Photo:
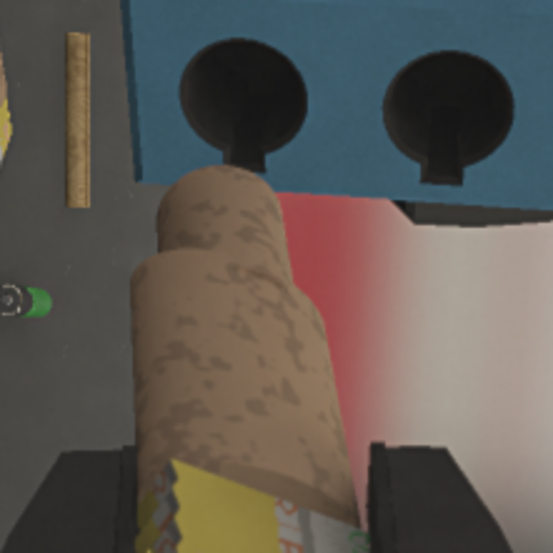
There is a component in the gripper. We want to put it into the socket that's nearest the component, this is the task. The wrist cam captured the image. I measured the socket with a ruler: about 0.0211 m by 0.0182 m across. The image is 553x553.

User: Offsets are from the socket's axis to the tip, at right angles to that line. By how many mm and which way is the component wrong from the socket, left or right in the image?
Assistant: 1 mm right
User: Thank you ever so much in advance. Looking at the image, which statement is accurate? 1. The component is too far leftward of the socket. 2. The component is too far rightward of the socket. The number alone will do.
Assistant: 2
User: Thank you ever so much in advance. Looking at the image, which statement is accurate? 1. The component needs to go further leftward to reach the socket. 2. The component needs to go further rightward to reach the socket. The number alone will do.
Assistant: 1
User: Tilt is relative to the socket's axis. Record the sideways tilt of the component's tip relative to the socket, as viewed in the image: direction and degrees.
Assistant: Left, 11°
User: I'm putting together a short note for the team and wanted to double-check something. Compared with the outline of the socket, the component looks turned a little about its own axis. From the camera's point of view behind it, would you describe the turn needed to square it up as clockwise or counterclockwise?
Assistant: Counterclockwise
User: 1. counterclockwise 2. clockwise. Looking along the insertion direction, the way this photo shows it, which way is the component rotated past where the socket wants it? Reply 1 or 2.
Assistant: 2
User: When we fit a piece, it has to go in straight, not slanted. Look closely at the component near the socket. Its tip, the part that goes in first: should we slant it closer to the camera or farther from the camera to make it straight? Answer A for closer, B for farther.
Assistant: A
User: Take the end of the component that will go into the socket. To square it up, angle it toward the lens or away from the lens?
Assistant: Toward the lens
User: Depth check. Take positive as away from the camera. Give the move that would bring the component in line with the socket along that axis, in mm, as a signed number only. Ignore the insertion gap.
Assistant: -3
